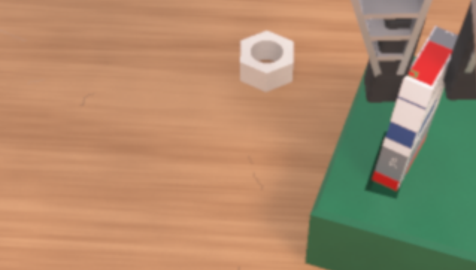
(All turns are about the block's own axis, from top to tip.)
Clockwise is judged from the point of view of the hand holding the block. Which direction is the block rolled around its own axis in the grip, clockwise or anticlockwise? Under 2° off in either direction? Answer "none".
clockwise

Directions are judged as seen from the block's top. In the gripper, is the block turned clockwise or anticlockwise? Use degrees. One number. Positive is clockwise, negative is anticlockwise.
+31

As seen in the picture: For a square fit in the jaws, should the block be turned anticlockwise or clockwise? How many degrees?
anticlockwise, 31°

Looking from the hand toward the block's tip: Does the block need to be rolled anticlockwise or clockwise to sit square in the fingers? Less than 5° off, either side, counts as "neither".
anticlockwise
